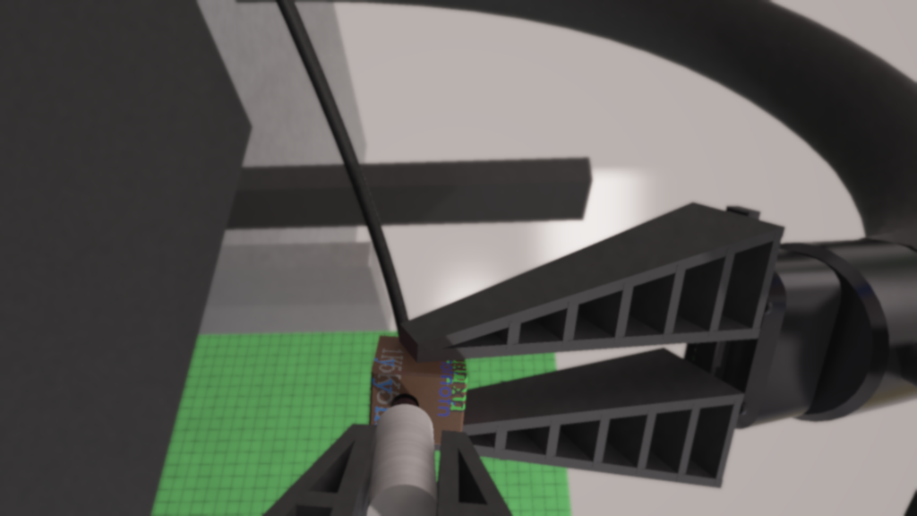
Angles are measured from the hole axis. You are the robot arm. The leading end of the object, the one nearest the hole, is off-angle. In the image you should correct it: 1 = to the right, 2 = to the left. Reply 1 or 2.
1
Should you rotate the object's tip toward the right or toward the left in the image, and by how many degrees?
Toward the right, 2.5°
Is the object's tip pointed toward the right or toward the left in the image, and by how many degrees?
Toward the left, 2.5°
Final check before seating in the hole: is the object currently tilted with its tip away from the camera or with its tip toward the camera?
It is tilted with its tip 2.2° away from the camera.
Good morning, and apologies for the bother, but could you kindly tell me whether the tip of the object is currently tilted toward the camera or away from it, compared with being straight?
Away
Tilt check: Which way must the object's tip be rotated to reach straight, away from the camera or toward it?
The tip must be rotated 2.2° toward the camera.
